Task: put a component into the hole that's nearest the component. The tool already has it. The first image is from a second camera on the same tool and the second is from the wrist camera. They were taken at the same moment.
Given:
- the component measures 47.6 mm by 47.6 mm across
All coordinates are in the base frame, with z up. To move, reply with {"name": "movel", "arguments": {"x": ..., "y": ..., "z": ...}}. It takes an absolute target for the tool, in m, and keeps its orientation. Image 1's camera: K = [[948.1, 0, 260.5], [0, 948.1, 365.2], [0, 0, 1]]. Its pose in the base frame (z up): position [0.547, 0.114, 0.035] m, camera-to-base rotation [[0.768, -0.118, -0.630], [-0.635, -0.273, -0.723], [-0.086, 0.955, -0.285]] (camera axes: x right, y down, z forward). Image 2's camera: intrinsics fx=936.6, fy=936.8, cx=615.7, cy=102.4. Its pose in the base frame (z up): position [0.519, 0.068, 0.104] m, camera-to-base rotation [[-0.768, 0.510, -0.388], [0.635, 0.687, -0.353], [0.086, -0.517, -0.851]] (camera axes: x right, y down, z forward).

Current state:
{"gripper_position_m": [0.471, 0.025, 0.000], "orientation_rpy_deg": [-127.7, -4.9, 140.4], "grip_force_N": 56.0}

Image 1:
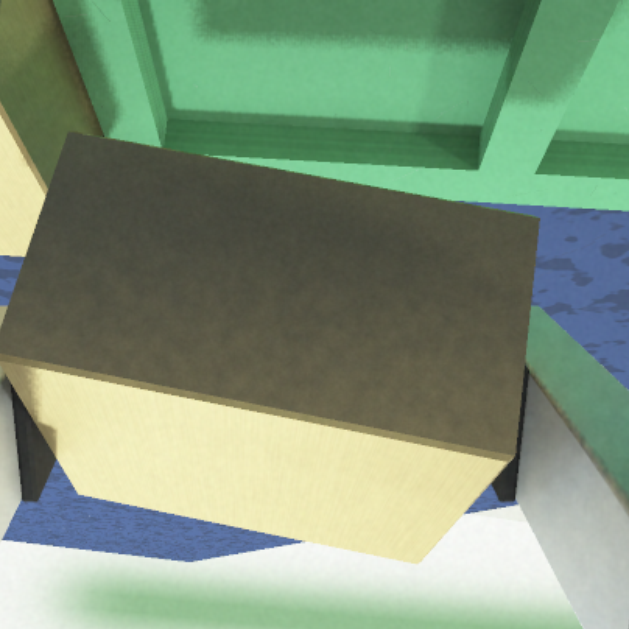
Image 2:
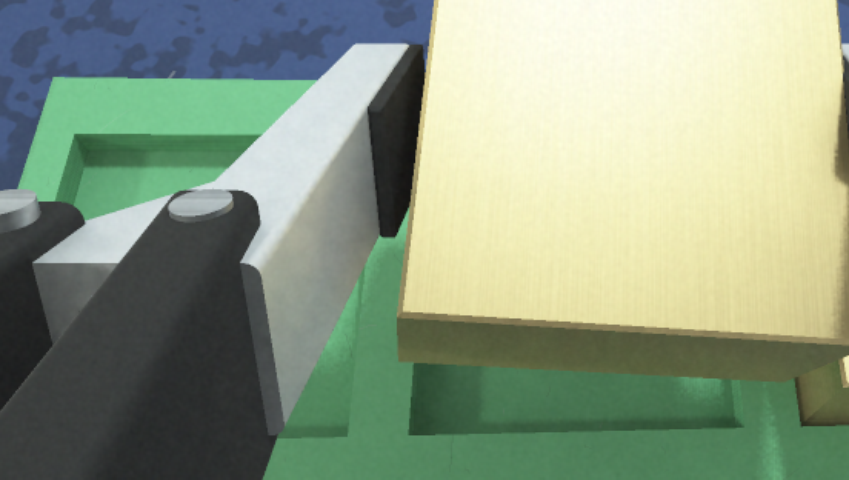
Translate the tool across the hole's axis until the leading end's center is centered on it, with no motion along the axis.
{"name": "movel", "arguments": {"x": 0.473, "y": 0.024, "z": 0.000}}
